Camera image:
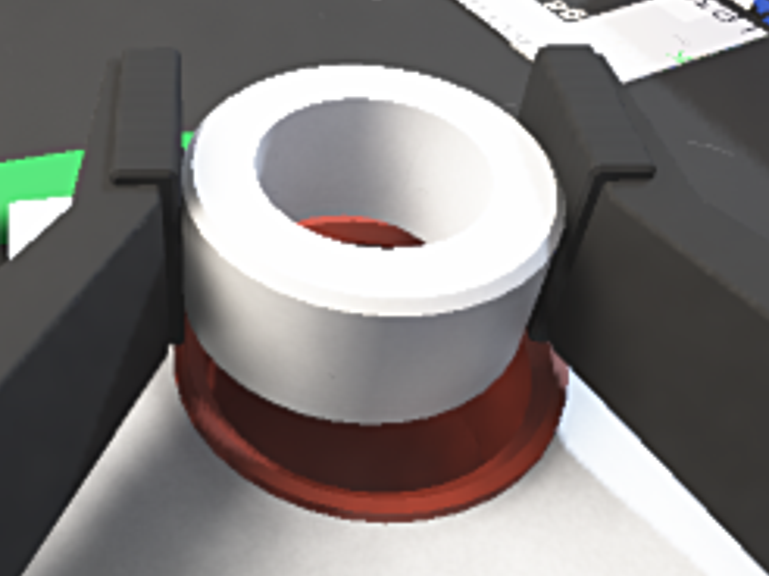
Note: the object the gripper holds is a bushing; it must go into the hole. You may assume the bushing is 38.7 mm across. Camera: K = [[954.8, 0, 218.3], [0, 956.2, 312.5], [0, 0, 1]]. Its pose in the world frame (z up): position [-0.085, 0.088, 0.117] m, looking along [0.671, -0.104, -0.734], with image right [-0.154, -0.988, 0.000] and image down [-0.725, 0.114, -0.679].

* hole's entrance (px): (367, 342)
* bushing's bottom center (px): (351, 285)
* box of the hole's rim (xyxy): [203, 231, 535, 482]
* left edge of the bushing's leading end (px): (187, 258)
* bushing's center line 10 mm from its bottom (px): (363, 220)
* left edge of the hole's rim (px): (207, 316)
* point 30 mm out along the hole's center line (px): (403, 136)
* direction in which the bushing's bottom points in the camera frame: [-0.02, 0.68, 0.73]
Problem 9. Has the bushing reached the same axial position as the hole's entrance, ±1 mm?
no
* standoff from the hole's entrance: 8 mm
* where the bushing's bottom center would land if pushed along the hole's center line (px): (345, 331)
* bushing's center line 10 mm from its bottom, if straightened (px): (361, 219)
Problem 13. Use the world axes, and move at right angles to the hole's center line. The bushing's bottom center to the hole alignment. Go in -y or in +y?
-y
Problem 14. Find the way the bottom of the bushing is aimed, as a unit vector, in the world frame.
[0.00, 0.02, -1.00]
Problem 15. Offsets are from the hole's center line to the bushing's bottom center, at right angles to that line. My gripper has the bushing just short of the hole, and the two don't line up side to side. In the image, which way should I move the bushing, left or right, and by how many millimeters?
Right, 3 mm
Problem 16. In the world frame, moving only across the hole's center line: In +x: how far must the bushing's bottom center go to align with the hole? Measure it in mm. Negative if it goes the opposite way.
-2
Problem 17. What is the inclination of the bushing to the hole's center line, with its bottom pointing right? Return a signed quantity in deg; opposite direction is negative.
-1.3
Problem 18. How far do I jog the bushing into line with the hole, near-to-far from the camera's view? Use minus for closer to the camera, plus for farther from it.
-1 mm
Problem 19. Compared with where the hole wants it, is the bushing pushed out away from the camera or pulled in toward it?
Pushed out
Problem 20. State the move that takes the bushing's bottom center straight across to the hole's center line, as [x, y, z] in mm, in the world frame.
[-2.2, -2.2, 0.0]
